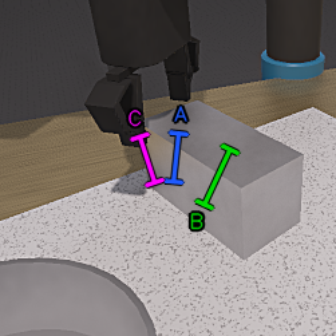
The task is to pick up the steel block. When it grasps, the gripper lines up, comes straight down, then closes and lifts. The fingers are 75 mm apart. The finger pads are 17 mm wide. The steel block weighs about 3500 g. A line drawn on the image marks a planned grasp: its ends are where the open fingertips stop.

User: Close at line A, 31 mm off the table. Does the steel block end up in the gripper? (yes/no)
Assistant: no
